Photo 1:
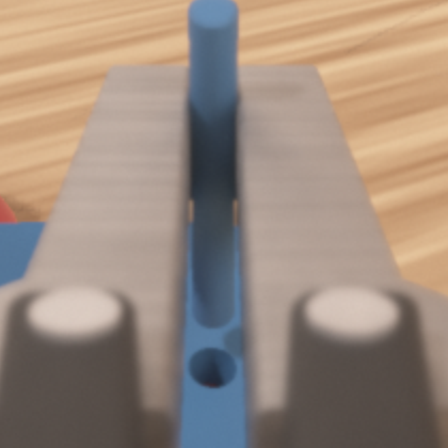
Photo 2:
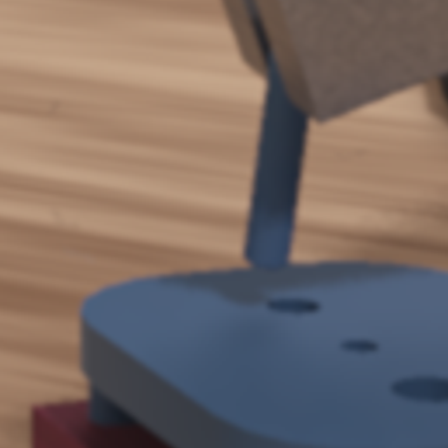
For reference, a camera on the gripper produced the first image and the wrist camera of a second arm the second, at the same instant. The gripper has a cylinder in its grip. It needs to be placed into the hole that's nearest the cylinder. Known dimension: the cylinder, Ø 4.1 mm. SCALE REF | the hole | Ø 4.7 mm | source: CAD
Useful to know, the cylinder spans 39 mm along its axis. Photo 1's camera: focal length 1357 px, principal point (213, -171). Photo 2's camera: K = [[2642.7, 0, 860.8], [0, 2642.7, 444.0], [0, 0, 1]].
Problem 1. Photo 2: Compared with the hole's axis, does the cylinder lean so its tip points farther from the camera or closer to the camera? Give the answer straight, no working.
Farther
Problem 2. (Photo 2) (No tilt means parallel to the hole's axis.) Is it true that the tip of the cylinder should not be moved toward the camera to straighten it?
No
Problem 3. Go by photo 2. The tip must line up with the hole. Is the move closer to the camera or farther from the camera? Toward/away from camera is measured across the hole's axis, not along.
Farther
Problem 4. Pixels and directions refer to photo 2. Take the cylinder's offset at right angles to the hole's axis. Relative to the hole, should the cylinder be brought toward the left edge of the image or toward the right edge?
It should be brought toward the right edge.
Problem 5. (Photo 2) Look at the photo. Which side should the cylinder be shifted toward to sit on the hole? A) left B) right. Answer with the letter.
B
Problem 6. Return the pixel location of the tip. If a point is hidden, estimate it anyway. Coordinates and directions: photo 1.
(213, 312)
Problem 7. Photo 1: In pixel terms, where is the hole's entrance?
(212, 367)
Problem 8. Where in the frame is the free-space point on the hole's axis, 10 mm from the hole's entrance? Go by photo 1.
(220, 294)
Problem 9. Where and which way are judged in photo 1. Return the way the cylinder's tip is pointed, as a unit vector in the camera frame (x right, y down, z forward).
[0.00, 0.83, 0.56]
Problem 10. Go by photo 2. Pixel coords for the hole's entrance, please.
(293, 305)
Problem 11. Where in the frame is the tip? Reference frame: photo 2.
(265, 262)
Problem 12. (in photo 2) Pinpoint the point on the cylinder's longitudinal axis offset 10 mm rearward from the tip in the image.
(280, 153)
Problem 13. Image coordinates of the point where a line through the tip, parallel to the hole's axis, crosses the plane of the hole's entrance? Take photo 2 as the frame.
(264, 308)
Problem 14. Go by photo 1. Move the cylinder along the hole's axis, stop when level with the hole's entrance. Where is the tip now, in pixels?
(209, 343)
